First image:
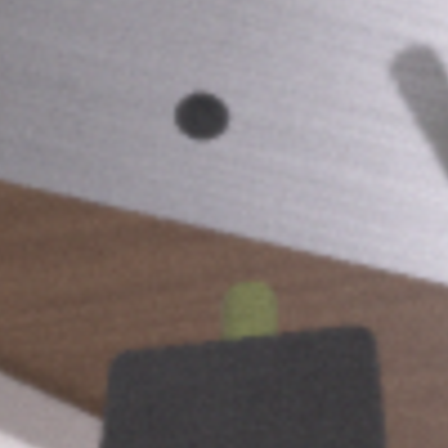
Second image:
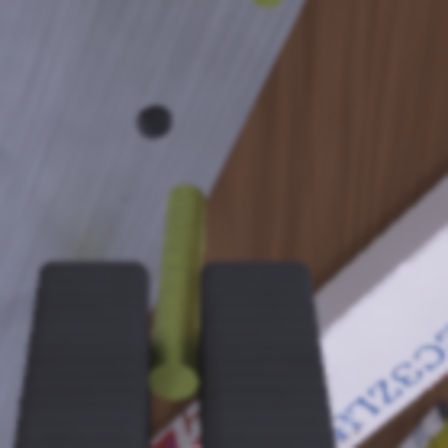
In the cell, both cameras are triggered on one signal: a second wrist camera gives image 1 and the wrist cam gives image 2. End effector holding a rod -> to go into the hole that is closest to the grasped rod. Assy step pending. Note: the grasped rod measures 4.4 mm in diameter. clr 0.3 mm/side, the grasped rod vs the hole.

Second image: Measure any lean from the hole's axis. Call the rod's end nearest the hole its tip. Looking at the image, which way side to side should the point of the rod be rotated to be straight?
Left

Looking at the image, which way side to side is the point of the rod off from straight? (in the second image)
Right

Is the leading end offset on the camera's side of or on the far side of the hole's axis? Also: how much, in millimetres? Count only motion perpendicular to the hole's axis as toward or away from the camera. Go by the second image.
camera's side, 5 mm

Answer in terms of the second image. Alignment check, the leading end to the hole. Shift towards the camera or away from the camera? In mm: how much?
away, 5 mm

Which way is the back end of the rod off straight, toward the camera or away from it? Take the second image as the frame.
Toward the camera, by 4°.
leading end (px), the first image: [250, 306]
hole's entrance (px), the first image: [201, 117]
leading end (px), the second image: [186, 201]
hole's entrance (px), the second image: [154, 122]
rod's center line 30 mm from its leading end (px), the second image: [173, 380]
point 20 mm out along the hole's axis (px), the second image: [178, 209]
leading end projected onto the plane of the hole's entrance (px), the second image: [153, 88]
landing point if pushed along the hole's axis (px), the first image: [255, 110]
